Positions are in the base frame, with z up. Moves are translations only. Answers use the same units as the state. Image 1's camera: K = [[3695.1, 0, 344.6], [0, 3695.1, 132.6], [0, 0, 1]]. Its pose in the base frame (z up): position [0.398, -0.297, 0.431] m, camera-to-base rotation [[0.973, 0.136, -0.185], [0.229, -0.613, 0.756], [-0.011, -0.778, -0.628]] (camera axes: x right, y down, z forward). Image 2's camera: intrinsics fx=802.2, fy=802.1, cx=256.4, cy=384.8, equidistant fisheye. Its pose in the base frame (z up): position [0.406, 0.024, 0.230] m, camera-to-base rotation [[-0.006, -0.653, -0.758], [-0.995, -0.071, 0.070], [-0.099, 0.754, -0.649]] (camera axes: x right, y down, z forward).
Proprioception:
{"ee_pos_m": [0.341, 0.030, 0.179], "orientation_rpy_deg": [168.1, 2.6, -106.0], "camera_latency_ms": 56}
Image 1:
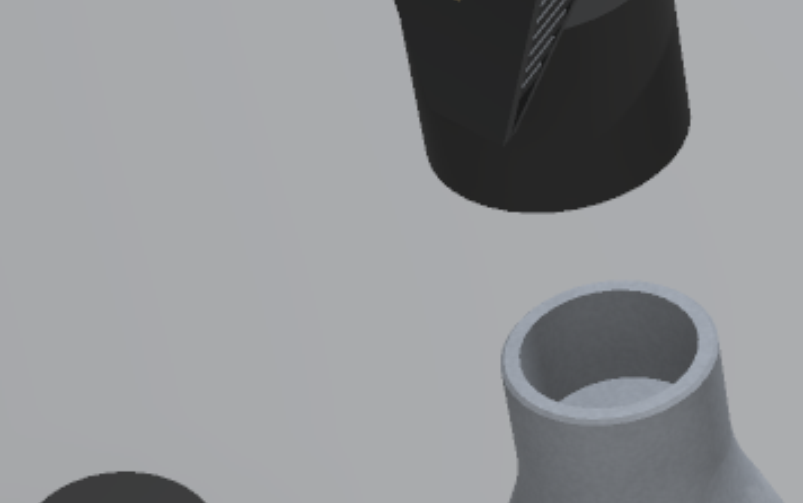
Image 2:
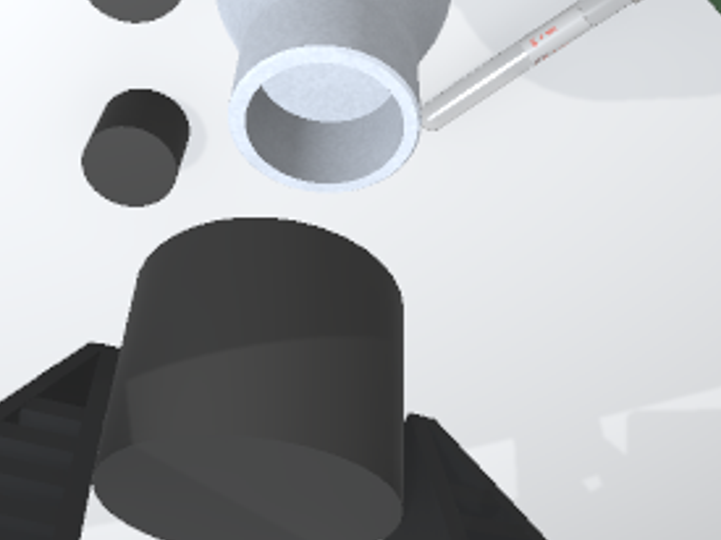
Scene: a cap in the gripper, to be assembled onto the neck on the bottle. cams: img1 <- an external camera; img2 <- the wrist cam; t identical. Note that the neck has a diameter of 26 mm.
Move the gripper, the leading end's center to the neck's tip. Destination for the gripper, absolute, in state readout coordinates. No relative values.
[0.349, 0.025, 0.151]
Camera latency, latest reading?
56 ms
